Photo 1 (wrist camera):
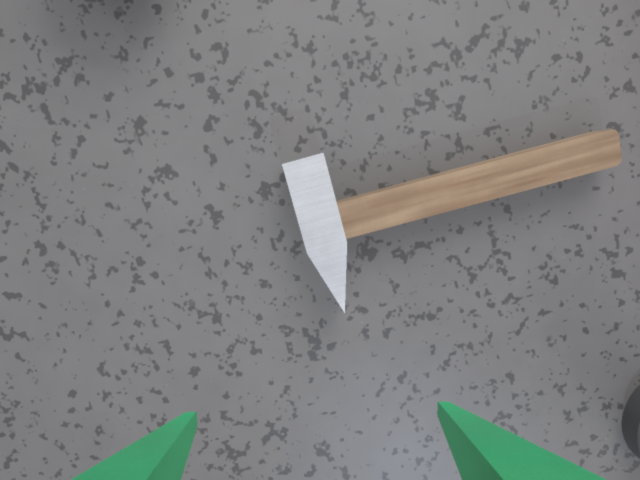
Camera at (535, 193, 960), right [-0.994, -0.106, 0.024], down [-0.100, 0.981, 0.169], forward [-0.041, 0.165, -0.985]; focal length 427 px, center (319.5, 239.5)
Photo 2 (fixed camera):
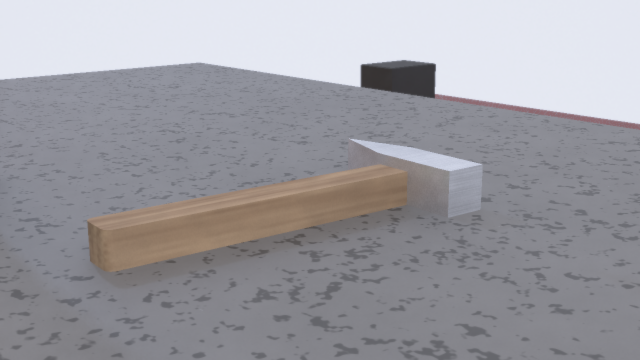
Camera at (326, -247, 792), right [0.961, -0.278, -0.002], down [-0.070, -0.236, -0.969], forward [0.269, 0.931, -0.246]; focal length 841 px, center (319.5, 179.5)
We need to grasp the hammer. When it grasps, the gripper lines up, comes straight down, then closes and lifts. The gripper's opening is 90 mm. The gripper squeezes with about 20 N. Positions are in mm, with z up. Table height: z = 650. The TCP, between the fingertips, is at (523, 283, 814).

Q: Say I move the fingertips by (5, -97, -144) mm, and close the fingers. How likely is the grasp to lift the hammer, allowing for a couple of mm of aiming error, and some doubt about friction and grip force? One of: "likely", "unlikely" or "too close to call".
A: too close to call

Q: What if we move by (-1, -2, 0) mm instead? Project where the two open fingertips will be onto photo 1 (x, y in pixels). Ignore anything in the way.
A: (200, 414) and (441, 404)

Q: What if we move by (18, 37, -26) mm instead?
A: (167, 455) and (368, 447)

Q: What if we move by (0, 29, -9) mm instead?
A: (198, 471) and (420, 462)
